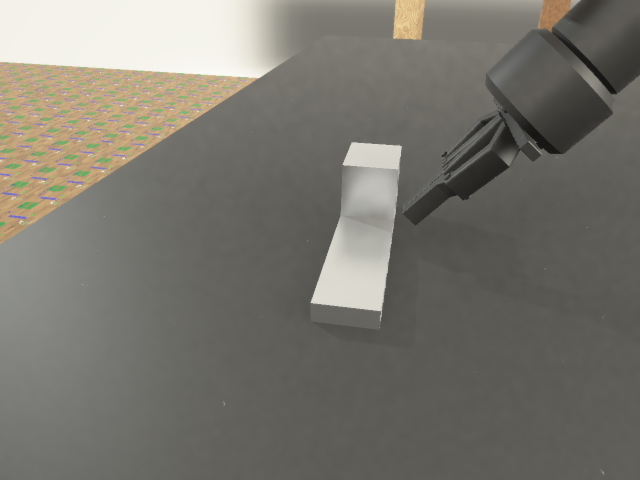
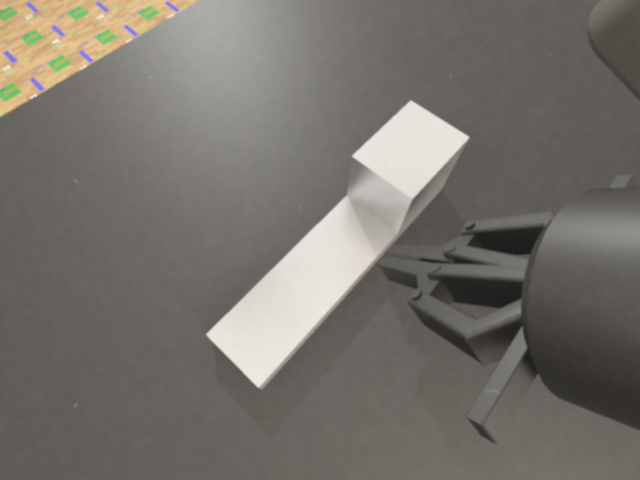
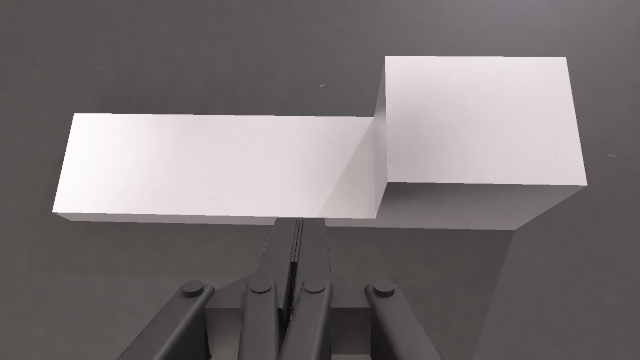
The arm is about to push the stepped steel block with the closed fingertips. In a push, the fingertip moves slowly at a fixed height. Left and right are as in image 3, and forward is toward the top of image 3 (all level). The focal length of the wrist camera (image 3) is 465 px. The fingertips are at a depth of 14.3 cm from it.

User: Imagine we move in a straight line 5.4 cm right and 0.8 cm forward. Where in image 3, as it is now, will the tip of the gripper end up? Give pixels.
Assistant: (476, 208)

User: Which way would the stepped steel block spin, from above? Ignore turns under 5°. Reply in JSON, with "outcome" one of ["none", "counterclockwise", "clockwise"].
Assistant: {"outcome": "none"}

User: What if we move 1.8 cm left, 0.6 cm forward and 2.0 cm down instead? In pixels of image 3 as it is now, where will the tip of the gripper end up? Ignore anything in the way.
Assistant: (254, 231)

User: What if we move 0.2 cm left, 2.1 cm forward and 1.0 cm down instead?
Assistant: (297, 181)

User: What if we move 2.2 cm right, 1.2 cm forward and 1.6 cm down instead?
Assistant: (366, 210)
